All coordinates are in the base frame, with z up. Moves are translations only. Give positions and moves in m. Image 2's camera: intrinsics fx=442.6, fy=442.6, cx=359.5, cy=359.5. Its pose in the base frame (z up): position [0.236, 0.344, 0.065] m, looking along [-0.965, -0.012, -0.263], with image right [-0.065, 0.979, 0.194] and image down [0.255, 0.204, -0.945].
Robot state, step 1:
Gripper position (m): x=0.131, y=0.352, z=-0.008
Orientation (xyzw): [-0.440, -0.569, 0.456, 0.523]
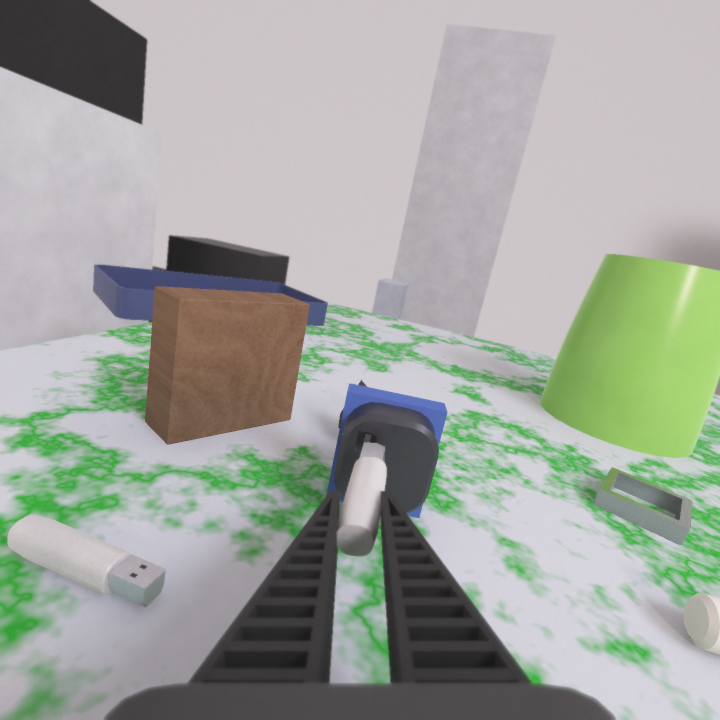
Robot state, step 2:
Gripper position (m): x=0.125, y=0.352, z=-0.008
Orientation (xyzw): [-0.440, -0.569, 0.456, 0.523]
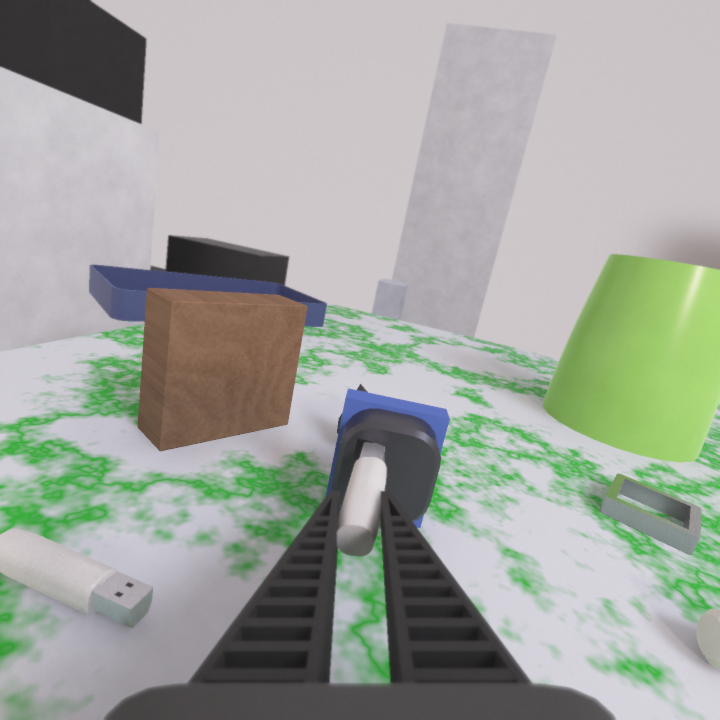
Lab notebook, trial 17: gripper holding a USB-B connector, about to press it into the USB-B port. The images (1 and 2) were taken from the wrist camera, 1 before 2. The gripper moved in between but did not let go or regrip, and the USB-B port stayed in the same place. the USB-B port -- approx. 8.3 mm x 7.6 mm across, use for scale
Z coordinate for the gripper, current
-0.008
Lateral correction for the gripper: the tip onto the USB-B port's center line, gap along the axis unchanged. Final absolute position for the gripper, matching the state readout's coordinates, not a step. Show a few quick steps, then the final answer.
Now at x=0.125, y=0.352, z=-0.008
Move by x=0.000, y=-0.003, z=0.000
x: 0.125 + 0.000 = 0.125
y: 0.352 - 0.003 = 0.349
z: -0.008 + 0.000 = -0.008
So: x=0.125, y=0.349, z=-0.008
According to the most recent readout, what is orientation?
[-0.440, -0.569, 0.456, 0.523]
